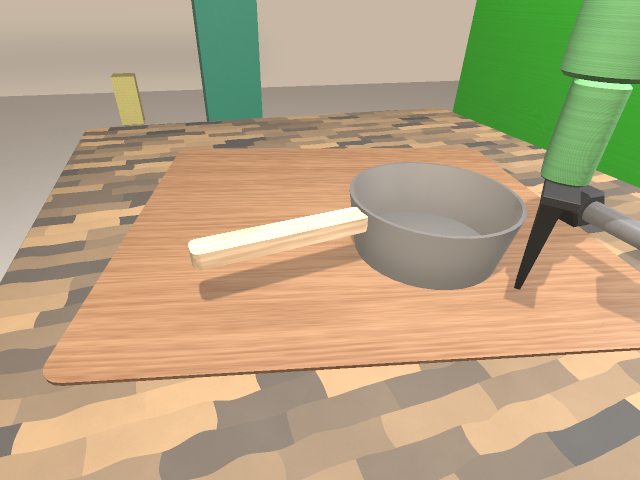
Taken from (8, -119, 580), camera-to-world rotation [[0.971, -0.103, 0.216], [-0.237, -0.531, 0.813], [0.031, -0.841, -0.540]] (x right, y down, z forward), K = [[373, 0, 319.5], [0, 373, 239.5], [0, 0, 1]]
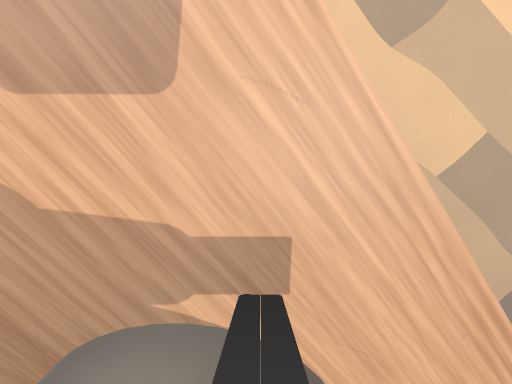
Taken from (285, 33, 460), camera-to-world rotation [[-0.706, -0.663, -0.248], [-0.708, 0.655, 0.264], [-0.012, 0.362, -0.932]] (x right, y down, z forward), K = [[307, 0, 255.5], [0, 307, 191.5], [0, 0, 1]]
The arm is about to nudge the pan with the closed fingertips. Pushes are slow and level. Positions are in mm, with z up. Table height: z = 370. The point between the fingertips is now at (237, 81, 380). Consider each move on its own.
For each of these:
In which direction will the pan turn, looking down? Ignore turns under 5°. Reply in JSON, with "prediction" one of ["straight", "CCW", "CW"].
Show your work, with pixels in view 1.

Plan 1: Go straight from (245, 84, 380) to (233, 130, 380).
Center of mass: (419, 229)
Path: (522, 282) to (479, 254)
Looking along the push, its line passes 36 mm right of the center of mass.
Pushing on the right turns it counterclockwise.
Answer: {"prediction": "CCW"}

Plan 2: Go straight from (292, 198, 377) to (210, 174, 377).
Center of mass: (419, 229)
Path: (489, 217) to (435, 235)
The line of the push goes through the center of mass.
That leaves almost no lever to turn it.
Answer: {"prediction": "straight"}

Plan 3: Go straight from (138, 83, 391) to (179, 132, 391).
Center of mass: (419, 229)
Path: (412, 288) to (429, 248)
Looking along the push, its line passes 17 mm right of the center of mass.
Pushing on the right turns it counterclockwise.
Answer: {"prediction": "CCW"}
